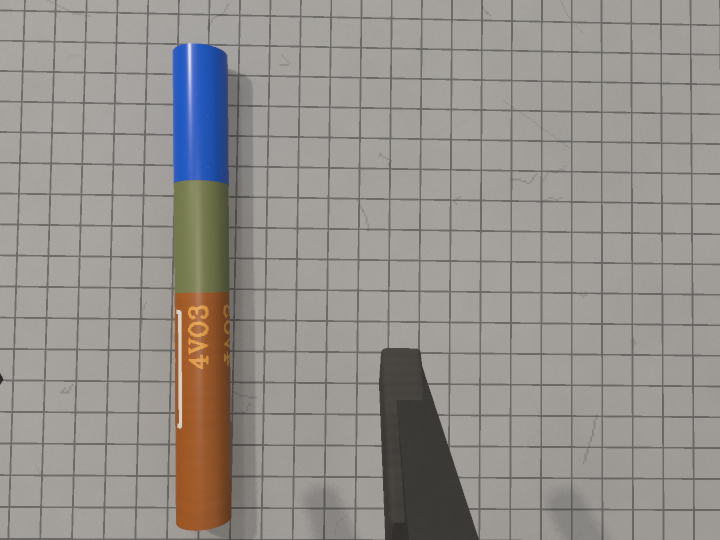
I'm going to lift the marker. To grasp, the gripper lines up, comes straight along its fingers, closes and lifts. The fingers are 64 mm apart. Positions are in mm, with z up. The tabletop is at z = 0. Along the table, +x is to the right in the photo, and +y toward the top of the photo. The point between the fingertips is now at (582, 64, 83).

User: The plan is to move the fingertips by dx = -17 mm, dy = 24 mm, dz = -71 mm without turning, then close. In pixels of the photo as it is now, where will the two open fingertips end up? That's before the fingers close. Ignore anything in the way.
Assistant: (92, 248) and (309, 252)

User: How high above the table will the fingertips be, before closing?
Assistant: 12 mm

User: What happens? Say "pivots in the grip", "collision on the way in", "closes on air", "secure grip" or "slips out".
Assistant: secure grip

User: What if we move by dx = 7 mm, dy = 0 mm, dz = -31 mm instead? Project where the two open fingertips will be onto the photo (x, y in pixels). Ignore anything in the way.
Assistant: (118, 342) and (405, 346)

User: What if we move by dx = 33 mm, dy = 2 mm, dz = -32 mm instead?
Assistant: (234, 333) and (516, 337)

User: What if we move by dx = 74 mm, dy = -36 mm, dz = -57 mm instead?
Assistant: (406, 466) and (641, 468)

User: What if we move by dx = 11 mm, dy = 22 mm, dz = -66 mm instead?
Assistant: (180, 254) and (404, 257)

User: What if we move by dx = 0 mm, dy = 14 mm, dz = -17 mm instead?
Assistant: (50, 276) and (375, 282)

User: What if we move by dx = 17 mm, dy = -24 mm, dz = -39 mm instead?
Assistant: (172, 439) and (442, 442)
